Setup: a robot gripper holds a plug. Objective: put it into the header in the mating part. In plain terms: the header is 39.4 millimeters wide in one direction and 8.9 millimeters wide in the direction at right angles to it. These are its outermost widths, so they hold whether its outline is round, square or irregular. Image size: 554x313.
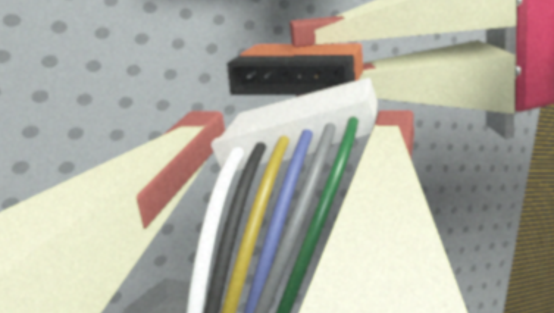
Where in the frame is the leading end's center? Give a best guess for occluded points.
(308, 108)

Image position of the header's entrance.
(289, 78)

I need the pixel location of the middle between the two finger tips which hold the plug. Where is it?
(301, 124)

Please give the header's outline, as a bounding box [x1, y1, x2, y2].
[231, 65, 346, 90]

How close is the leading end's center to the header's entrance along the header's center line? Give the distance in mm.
24.5 mm

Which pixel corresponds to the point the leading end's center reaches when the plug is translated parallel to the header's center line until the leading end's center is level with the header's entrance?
(330, 79)

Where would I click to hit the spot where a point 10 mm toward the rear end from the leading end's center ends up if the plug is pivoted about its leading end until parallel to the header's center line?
(297, 123)

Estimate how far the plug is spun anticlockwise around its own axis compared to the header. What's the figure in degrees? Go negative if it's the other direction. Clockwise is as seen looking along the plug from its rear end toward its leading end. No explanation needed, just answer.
+13

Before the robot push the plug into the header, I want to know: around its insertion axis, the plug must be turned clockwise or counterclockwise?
Clockwise

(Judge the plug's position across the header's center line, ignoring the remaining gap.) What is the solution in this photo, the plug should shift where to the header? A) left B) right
A

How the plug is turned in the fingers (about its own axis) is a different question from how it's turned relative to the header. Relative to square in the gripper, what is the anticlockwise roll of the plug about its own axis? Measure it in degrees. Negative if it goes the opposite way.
+13

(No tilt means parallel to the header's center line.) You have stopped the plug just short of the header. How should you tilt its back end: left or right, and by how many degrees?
Left, 6°

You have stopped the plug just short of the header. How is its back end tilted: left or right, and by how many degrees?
Right, 6°

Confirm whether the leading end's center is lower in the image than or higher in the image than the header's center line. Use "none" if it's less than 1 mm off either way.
none

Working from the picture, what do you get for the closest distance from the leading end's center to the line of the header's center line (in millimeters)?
14.5
